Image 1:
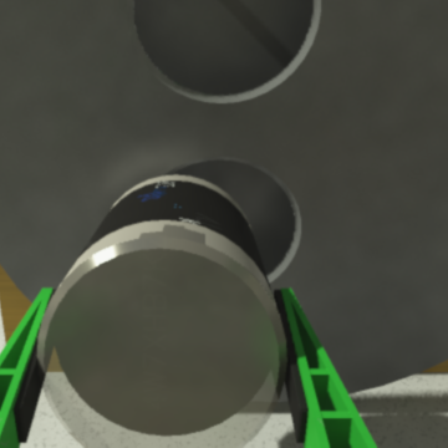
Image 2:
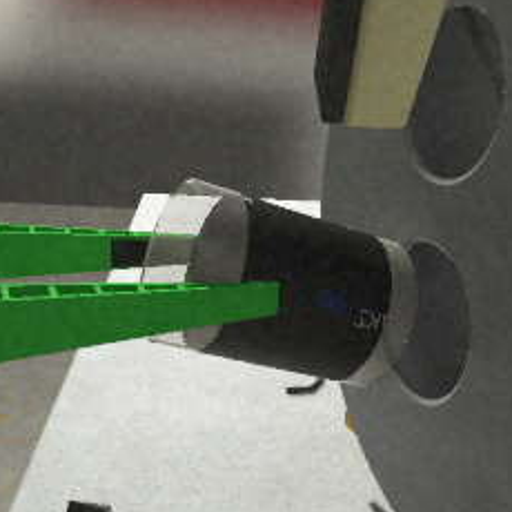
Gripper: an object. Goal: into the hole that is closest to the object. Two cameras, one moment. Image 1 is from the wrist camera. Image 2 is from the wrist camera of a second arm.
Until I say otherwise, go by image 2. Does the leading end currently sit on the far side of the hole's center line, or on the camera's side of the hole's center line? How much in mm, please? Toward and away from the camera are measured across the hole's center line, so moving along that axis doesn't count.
14.8 mm to the far side

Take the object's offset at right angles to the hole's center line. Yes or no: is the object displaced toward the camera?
No

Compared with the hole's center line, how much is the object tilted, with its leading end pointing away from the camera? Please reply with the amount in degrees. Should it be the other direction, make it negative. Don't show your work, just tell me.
5

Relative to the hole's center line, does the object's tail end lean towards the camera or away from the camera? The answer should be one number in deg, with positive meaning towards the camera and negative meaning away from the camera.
5
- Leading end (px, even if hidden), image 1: [176, 251]
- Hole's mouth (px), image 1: [218, 232]
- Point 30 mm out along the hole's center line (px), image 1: [222, 281]
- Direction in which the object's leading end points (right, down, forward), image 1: [0.02, -0.12, 0.99]
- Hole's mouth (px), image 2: [420, 320]
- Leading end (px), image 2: [375, 313]
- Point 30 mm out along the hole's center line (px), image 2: [346, 326]
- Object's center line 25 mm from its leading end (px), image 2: [318, 298]
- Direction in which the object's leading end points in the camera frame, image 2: [0.86, 0.25, 0.45]
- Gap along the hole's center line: 9.9 mm
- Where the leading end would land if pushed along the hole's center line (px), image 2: [398, 312]
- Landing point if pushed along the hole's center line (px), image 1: [176, 236]
